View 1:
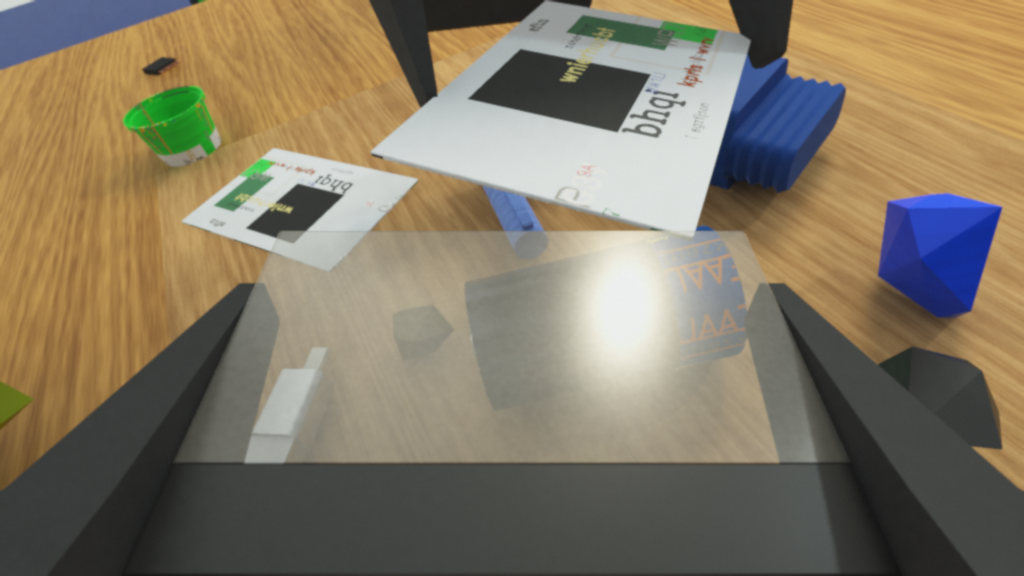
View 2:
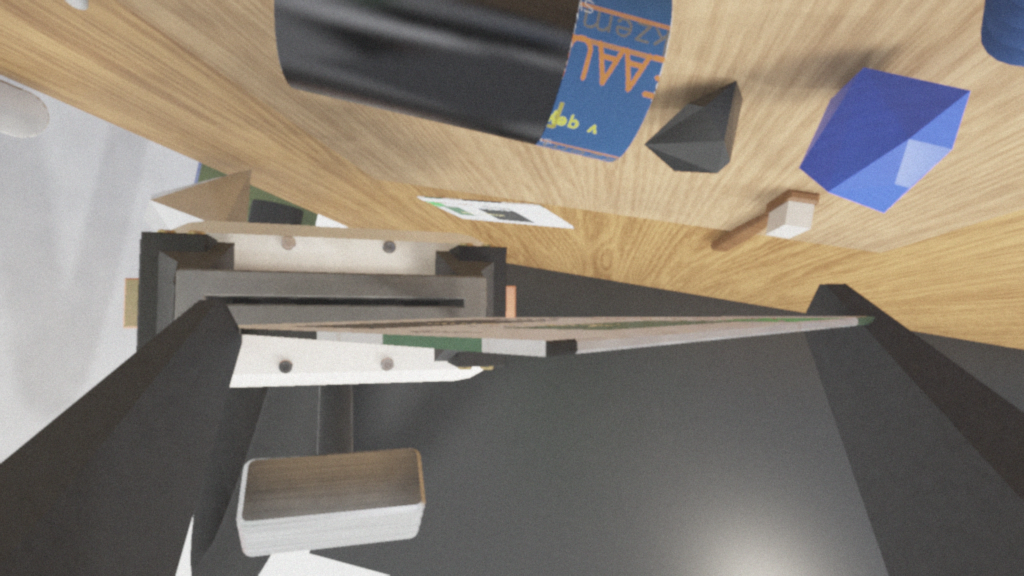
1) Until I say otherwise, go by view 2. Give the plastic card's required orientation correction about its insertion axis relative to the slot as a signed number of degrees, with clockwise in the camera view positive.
1.6°
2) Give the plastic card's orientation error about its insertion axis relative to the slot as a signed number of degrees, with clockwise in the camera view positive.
-1.6°
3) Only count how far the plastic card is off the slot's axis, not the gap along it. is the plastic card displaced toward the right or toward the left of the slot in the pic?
toward the right
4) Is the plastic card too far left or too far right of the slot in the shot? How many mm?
Right, 1 mm
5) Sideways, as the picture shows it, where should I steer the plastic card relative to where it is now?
Further left
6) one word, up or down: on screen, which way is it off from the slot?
down
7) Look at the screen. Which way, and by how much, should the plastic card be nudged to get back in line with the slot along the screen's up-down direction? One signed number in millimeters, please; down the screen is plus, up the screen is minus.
-5 mm
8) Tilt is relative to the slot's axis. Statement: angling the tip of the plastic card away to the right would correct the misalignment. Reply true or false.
true
